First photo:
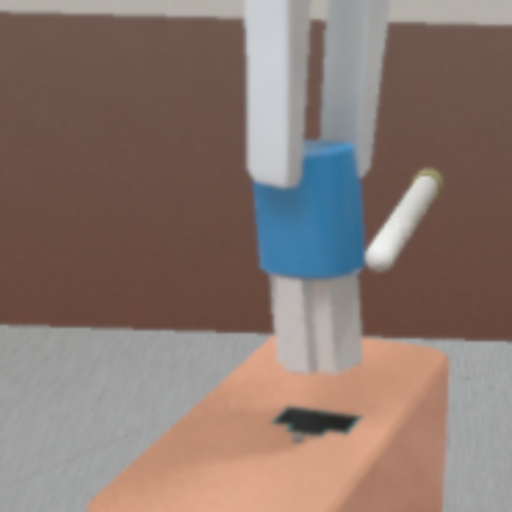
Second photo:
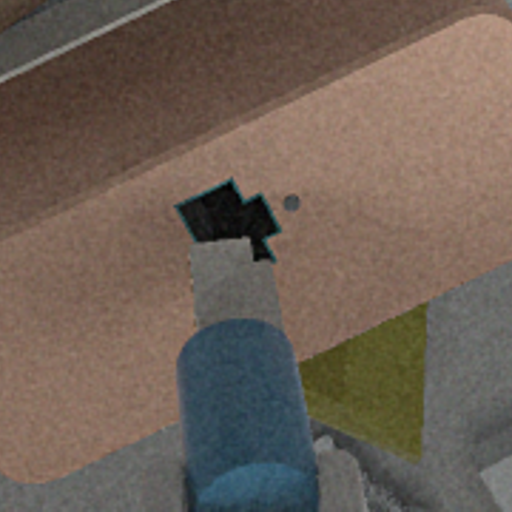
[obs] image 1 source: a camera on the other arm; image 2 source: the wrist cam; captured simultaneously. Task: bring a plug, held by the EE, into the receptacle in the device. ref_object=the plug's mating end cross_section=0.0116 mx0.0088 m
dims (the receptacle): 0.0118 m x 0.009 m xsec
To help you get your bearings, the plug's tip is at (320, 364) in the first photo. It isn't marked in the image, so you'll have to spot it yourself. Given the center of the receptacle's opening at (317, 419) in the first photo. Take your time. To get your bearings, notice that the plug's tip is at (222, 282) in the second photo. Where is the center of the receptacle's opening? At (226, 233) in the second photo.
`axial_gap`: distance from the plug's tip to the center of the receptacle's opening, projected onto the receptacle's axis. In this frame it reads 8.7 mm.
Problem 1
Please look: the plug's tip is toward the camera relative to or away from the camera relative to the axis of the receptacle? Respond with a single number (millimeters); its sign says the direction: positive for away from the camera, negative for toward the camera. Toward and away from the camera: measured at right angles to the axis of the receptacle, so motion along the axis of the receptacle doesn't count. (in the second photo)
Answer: 0.5
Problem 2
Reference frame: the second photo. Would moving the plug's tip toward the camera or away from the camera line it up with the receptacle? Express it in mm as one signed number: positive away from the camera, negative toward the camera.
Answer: -0.5
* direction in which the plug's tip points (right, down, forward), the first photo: [0.06, 0.93, 0.37]
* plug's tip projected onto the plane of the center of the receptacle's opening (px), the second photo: (215, 239)
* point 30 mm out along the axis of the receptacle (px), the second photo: (256, 403)
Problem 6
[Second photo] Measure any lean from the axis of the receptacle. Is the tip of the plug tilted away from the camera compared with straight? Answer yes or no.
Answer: no
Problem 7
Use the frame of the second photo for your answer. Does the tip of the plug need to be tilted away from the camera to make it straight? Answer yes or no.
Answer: yes
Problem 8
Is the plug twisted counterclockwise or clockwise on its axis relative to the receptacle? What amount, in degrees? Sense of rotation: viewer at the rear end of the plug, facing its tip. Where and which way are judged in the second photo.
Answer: clockwise, 21°
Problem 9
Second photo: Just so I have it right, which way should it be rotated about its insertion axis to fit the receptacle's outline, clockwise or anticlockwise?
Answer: Anticlockwise
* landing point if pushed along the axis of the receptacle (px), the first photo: (319, 416)
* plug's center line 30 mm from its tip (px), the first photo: (305, 168)
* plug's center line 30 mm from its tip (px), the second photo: (254, 503)
